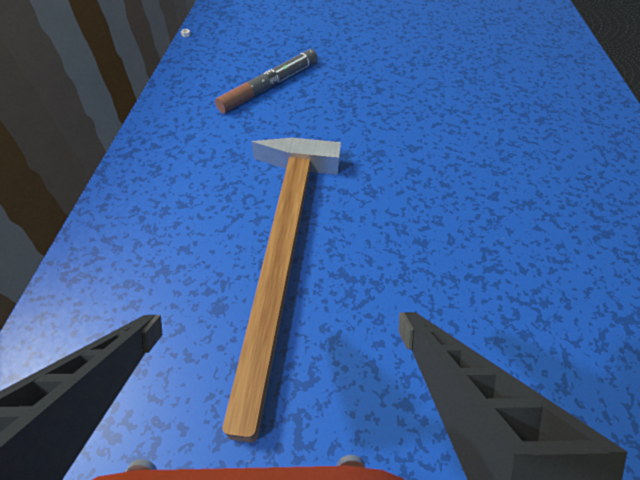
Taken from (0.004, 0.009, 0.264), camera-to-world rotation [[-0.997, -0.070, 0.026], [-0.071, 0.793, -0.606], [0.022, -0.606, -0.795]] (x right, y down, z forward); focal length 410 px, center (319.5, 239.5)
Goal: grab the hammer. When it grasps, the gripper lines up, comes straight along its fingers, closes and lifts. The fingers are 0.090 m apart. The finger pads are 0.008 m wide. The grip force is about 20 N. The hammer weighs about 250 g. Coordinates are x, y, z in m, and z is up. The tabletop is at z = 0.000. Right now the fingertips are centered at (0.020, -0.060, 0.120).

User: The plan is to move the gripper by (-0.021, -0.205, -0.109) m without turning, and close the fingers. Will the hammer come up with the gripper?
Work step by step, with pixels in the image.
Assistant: Open fingertips: (290, 169) and (390, 169)
Their height above the table: 0.010 m
Way in: a finger hits the hammer at (284, 174).
Answer: No

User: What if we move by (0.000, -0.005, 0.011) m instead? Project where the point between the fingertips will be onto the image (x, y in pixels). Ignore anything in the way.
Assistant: (281, 297)

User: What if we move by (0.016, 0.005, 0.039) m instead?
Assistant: (218, 277)
